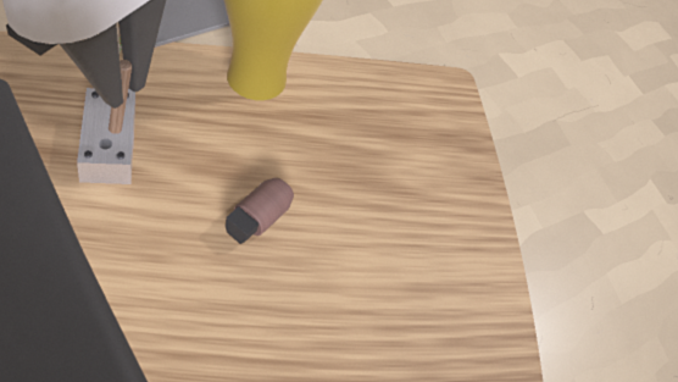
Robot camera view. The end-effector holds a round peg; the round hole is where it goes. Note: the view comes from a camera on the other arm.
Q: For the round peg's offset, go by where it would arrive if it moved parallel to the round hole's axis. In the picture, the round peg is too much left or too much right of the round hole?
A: Too much right

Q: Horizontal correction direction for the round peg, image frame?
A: left

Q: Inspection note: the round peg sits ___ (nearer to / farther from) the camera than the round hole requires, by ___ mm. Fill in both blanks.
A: Nearer to, 2.7 mm

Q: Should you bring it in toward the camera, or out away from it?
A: Out away from it

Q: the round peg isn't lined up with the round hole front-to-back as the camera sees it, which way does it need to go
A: back, away from the camera

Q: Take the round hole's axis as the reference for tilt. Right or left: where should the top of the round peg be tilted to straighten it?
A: left

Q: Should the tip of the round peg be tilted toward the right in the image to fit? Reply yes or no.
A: yes
